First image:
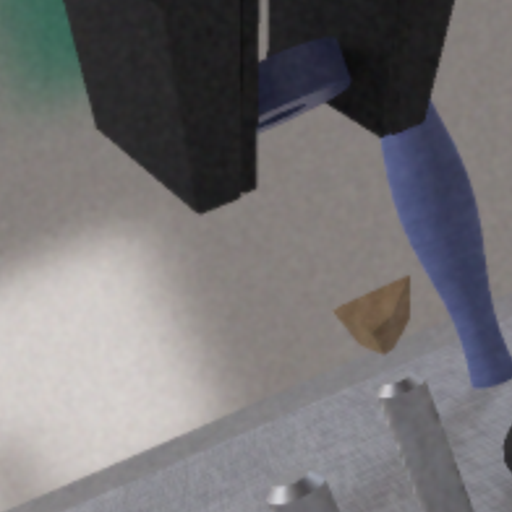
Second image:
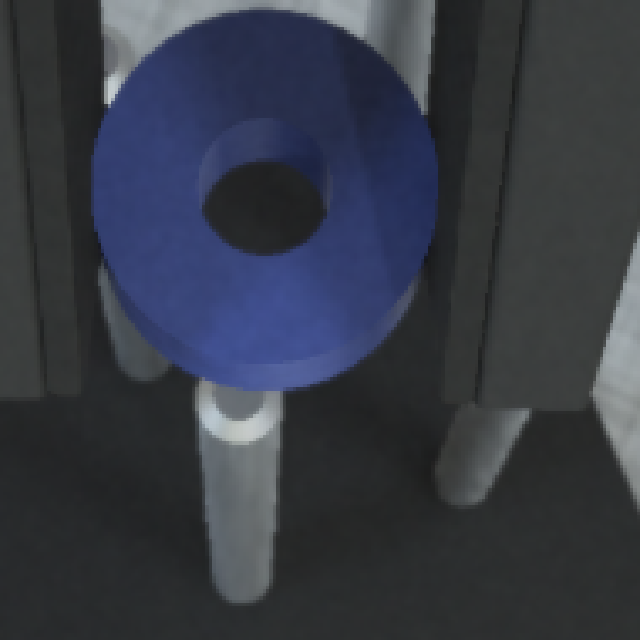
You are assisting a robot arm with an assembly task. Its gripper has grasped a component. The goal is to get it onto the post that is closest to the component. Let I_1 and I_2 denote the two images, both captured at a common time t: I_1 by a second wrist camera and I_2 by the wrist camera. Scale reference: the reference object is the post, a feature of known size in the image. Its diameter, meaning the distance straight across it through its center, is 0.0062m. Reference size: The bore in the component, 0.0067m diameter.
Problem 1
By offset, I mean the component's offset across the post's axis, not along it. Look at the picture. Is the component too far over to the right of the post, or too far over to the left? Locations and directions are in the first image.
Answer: left
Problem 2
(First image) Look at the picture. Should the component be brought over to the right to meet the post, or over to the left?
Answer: right
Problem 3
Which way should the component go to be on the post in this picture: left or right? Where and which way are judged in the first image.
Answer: right
